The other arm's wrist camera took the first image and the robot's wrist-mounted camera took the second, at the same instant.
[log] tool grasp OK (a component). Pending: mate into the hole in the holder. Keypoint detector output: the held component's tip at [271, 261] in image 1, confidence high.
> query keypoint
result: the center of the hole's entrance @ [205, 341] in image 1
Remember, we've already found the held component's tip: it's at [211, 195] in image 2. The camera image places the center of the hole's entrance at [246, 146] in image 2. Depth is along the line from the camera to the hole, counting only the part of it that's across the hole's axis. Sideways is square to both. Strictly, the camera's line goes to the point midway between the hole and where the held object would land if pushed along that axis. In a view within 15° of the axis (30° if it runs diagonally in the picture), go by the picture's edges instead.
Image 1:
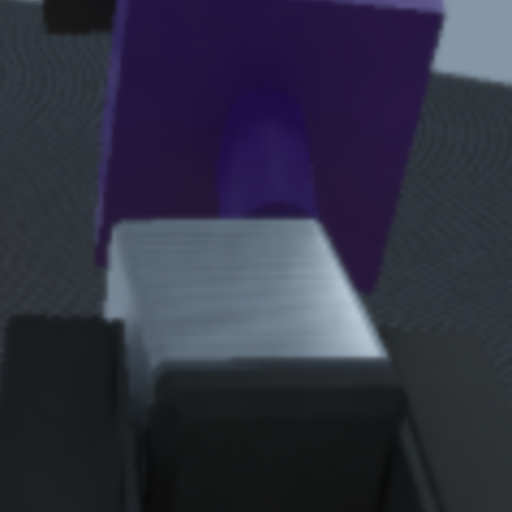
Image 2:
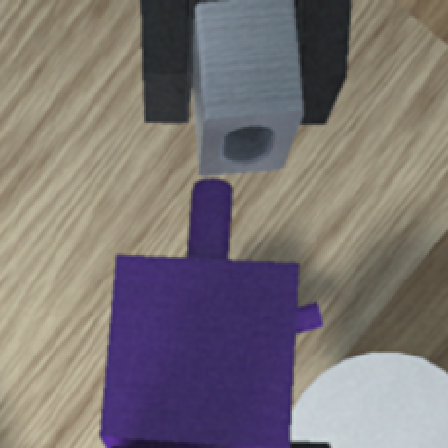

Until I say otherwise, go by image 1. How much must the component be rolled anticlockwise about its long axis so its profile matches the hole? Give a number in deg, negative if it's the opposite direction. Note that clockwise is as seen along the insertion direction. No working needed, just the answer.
-2
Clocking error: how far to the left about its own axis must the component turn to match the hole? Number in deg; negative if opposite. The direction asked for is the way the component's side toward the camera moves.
+2
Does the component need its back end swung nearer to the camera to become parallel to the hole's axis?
No
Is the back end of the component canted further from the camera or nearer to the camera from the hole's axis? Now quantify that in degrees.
2 degrees nearer
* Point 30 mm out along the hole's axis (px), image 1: [148, 171]
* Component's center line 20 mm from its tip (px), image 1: [259, 136]
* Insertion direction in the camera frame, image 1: [0.10, 0.54, -0.84]
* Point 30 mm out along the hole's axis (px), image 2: [260, 316]
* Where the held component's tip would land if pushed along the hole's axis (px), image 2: [208, 143]
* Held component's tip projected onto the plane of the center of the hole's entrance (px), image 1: [295, 317]
